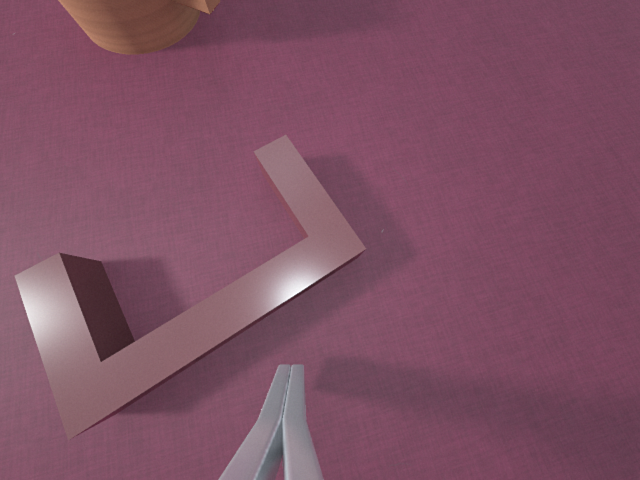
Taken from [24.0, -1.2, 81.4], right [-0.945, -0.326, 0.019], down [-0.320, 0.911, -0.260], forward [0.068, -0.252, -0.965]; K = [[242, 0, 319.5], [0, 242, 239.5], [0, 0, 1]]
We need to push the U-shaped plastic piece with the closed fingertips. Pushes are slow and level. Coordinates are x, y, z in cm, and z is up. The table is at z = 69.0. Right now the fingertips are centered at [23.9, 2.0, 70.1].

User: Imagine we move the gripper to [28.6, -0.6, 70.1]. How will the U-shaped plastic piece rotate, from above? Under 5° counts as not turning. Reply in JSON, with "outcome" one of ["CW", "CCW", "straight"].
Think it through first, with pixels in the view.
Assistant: The push goes from [291, 381] to [215, 283].
In the view, it goes mostly up.
The center of mass is at [215, 284].
The push's line passes through the center of mass.
Pushing up, through the center of mass, slides it with almost no turn.
Answer: {"outcome": "straight"}

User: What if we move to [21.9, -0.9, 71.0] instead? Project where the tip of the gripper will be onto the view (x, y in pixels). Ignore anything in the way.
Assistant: [360, 330]

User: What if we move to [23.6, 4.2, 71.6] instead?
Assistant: [273, 466]
